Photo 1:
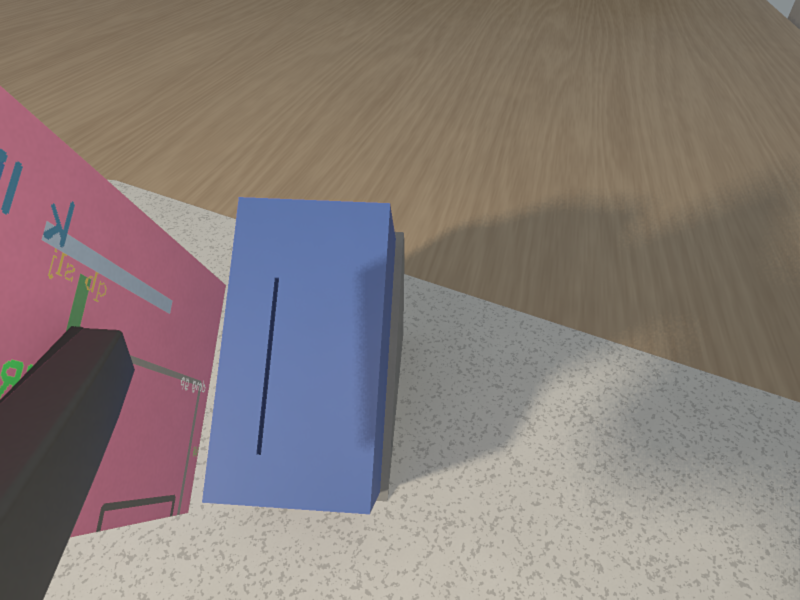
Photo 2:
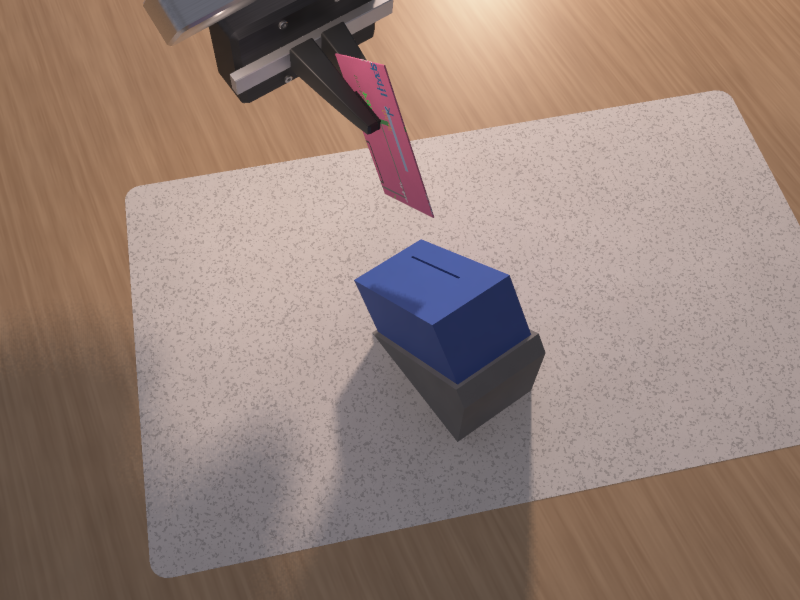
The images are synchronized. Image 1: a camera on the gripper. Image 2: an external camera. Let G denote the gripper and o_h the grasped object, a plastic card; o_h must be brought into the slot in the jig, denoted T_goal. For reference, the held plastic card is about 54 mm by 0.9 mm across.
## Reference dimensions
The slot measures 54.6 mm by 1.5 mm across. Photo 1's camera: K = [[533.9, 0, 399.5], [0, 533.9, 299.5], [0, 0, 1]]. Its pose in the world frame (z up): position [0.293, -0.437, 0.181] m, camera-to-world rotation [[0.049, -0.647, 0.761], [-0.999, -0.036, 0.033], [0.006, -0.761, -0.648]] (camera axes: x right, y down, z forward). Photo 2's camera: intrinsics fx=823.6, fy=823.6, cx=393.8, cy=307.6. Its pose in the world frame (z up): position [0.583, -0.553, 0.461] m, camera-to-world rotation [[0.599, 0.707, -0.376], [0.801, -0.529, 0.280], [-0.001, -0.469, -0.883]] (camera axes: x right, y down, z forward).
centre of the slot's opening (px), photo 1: (268, 363)
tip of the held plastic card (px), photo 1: (206, 392)
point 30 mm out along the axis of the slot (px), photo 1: (234, 355)
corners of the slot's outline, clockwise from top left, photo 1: (274, 280), (278, 280), (261, 451), (256, 451)
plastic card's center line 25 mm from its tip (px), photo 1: (156, 375)
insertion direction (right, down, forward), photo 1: [0.04, 0.19, 0.98]
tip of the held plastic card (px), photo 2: (408, 205)
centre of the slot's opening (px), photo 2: (434, 266)
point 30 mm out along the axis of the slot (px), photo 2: (415, 221)
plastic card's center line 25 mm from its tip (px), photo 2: (395, 165)
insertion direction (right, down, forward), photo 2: [0.37, 0.82, 0.45]
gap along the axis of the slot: 36.4 mm
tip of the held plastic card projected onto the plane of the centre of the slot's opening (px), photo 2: (431, 260)
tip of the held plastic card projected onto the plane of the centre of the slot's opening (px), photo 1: (253, 394)
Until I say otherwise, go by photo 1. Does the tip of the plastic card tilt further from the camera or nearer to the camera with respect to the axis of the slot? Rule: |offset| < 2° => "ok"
ok
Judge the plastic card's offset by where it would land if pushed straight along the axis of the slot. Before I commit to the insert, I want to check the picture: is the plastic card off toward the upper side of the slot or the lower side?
It's off toward the lower side in the picture.
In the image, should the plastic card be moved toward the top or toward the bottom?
Top
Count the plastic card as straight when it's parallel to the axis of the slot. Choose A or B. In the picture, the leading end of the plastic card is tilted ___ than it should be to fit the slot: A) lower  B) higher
A
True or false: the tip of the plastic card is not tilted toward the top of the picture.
True
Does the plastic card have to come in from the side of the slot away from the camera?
Yes
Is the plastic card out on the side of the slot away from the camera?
Yes
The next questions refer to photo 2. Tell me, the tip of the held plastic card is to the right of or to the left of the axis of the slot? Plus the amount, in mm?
0.4 mm left
